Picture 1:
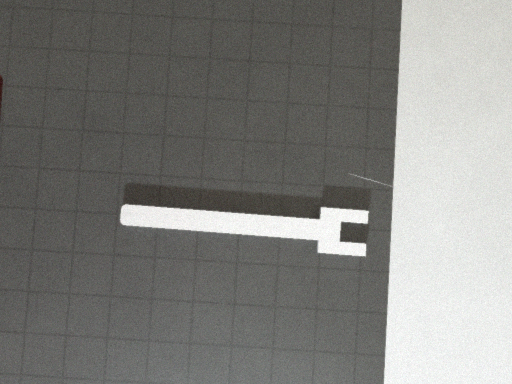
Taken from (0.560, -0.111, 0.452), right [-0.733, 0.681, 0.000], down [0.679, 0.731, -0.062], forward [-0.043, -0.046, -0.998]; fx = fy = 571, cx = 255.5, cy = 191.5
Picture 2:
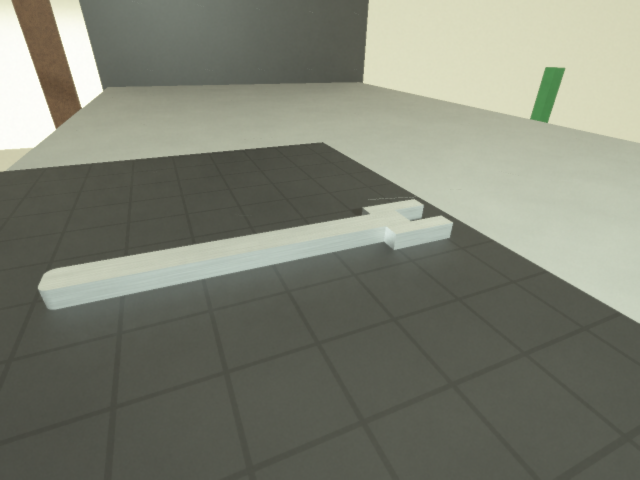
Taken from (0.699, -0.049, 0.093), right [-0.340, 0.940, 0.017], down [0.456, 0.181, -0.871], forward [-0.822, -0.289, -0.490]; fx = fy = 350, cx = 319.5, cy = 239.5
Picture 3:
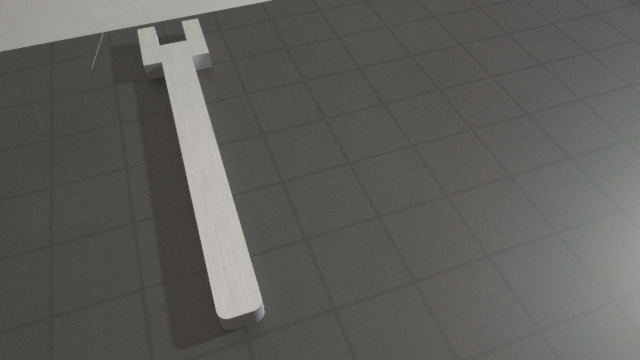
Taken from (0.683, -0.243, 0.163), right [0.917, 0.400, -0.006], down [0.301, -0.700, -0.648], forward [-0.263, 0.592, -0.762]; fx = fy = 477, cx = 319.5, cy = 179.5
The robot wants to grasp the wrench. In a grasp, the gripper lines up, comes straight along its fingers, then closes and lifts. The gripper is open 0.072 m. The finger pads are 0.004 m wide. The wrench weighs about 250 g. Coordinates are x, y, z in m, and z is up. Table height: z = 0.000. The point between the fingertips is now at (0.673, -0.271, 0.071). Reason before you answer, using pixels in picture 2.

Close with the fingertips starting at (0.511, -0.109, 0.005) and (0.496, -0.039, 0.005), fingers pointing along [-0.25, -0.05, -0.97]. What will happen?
Open fingertips: (329, 207) and (450, 216)
Their height above the table: 0.005 m
Way in: clear.
The fingers overlap it by 0.005 m from their tips.
Width at the pads: 0.026 m
Once gripped, the pads press on it about 25° from head-on.
Weight: about 250 g
Center of mass: (291, 243)
That's more twist than the pads can resist.
Answer: It swings in the fingers, since they grip too far from its center of mass.
